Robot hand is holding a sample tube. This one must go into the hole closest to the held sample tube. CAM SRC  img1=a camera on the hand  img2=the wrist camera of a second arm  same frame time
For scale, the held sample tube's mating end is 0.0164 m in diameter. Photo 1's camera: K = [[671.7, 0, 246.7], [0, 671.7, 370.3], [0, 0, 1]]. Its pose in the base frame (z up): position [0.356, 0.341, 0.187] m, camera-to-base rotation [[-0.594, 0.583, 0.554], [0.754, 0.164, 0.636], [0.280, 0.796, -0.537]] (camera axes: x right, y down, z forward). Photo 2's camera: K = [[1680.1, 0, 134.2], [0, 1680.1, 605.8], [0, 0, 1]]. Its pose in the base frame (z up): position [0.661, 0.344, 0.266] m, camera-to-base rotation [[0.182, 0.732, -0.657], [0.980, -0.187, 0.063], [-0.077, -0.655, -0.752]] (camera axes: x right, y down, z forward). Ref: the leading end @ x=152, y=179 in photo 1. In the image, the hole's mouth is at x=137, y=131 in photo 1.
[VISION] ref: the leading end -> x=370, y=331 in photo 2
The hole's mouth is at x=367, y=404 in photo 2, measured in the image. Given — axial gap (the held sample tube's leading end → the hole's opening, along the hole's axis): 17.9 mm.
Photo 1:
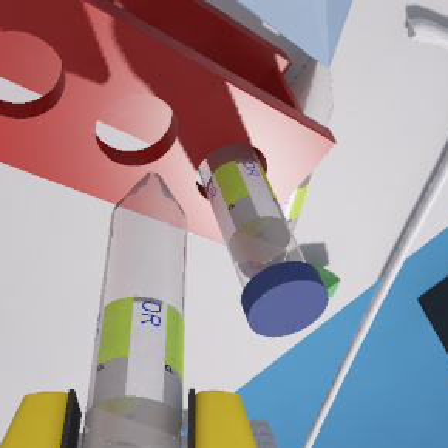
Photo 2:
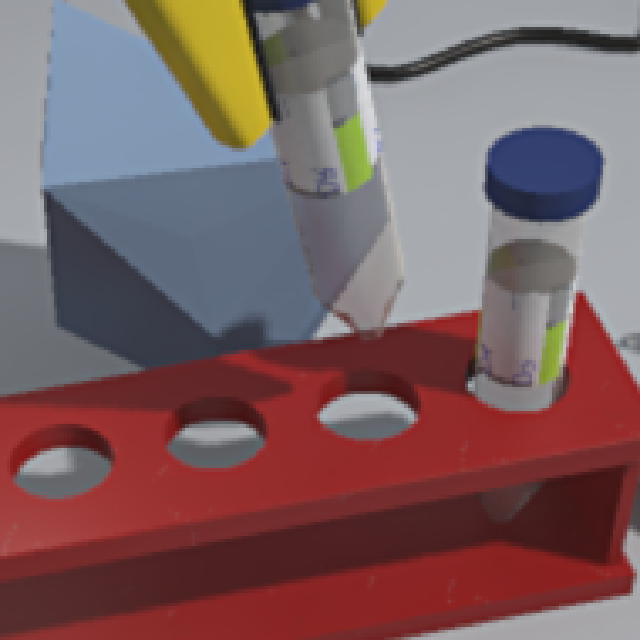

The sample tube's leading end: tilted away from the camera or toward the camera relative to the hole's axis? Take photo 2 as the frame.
Away

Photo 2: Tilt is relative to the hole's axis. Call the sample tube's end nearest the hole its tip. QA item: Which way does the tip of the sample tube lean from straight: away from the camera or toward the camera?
The tip leans 11° away from the camera.

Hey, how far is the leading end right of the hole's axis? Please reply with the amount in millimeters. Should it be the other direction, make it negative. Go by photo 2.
0.1
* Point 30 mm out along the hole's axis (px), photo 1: x=163, y=214
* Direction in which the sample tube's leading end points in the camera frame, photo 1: [-0.03, -0.81, 0.59]
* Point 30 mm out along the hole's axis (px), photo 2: x=372, y=278
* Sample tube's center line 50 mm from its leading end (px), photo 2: x=323, y=131
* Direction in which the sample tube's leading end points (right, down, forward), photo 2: [0.27, 0.50, 0.82]
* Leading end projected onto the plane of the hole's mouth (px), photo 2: x=368, y=403
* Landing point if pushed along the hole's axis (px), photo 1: x=137, y=131

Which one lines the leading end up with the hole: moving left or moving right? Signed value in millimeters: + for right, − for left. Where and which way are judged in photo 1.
-0.1
